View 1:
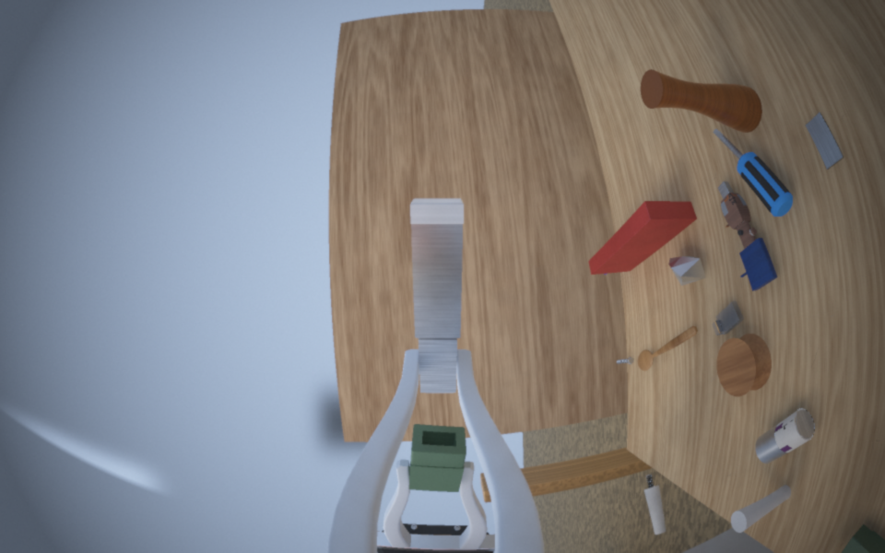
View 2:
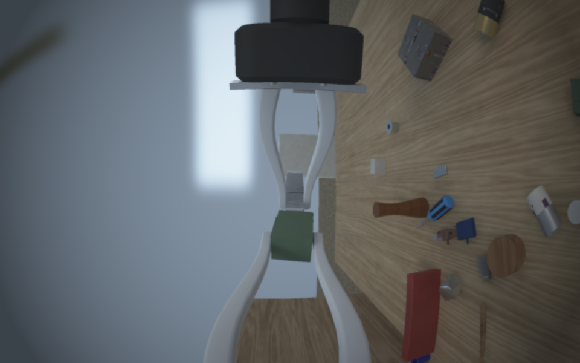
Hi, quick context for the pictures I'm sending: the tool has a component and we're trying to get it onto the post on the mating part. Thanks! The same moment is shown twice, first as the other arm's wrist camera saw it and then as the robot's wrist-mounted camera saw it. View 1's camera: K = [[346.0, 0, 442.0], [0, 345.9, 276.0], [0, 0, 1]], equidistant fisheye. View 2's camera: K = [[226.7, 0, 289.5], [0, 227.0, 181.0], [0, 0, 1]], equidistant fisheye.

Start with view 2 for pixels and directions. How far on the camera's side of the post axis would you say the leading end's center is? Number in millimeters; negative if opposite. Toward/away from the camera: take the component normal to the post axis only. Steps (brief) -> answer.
View 2: leading end at (295, 221), post at (294, 213)
View 1: leading end at (439, 438), post at (438, 388)
Let g be the gap along the axis, d the offset away from view 2's camera, and s the offset to the right in view 2
s ≈ 0.6 mm
In view 2 it looks 6.3 mm out along the axis: 0.54 g + 0.84 d = 6.3
In view 1 it looks 25.2 mm out along the axis: 0.77 g - 0.64 d + 0.03 s = 25.2
Solving: g = 25.4 mm, d = -8.8 mm
Answer: +8.8
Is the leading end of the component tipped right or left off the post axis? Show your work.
Leading end at (295, 221)
30 mm back along its center line: (291, 246)
If it were straight, that would be at (295, 247)
The difference has a component of 4.1 px left
At about 1.53 px/mm, that's 4.1 / 1.53 = 2.7 mm
Its back end leans asin(2.7 / 30) = 5° that way, so its leading end points right
Answer: right
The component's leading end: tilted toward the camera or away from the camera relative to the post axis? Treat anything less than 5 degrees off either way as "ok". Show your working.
Leading end at (295, 221)
30 mm back along its center line: (291, 246)
If it were straight, that would be at (295, 247)
The difference has a component of 0.2 px toward the camera
At about 1.13 px/mm, that's 0.2 / 1.13 = 0.2 mm
Its back end leans asin(0.2 / 30) = 0° that way
Answer: ok
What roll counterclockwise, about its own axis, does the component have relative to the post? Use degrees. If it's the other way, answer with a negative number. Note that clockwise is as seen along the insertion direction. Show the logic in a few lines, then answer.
Across its leading end, its midline runs from (278, 219) to (312, 222)
Matched to the post, that would run from (278, 219) to (312, 222)
So it's rolled about 0°
Answer: 0
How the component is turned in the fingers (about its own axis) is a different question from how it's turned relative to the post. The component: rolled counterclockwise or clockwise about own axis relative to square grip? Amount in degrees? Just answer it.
1 degree clockwise
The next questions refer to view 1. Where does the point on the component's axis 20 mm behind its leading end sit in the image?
(436, 462)
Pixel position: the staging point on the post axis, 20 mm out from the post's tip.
(438, 418)
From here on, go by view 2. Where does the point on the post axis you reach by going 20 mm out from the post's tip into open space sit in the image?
(294, 226)
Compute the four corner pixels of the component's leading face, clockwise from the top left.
(278, 209), (313, 211), (311, 232), (278, 229)
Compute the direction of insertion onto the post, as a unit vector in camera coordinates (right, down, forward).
[0.02, -0.42, 0.91]
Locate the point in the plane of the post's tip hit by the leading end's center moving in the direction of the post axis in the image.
(295, 204)
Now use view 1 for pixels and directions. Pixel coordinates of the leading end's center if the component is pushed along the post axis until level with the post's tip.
(438, 401)
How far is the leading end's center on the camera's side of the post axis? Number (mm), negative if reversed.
+8.8
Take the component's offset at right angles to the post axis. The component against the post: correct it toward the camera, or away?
away
